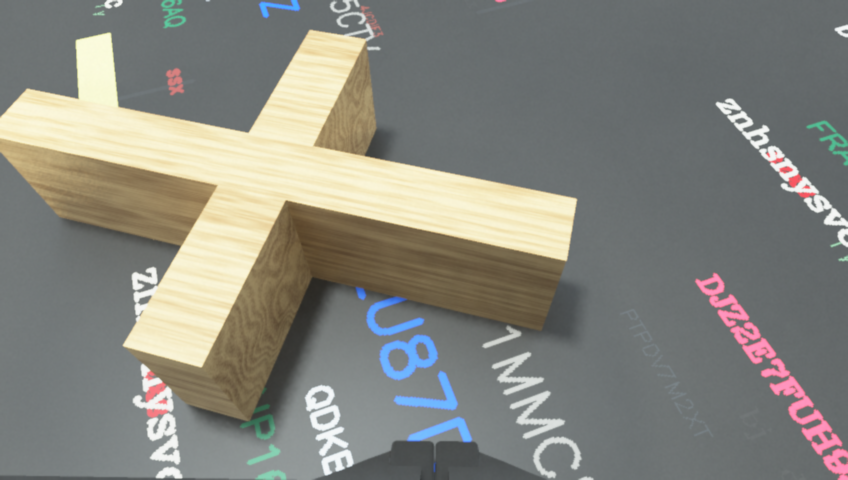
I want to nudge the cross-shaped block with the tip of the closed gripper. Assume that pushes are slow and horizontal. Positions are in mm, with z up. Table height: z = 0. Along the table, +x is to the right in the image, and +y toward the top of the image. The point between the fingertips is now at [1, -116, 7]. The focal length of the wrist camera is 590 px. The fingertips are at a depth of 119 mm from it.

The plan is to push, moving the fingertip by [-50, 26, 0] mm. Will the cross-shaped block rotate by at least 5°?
Yes.

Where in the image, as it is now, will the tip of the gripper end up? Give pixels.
[212, 341]

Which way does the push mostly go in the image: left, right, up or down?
left
